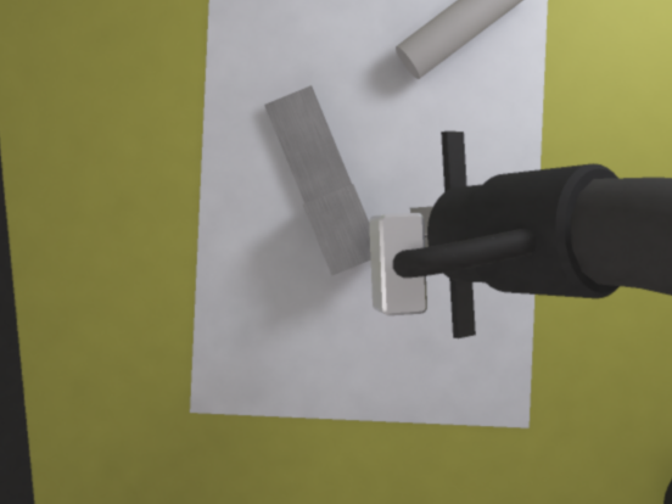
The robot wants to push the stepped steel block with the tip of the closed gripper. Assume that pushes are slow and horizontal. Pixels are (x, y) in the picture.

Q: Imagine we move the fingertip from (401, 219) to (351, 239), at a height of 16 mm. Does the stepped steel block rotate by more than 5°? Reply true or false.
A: true
